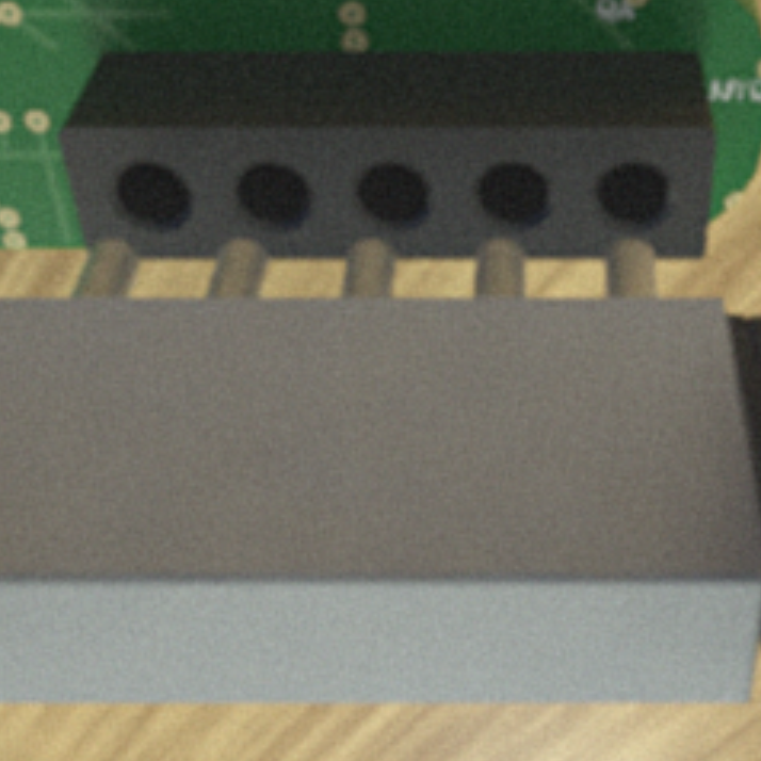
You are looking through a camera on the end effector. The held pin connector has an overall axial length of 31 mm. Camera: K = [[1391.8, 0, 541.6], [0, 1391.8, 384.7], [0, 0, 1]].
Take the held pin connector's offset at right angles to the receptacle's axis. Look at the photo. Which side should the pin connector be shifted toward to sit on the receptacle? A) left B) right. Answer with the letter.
B

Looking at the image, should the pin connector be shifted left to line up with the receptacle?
No

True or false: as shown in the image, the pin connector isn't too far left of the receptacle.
False
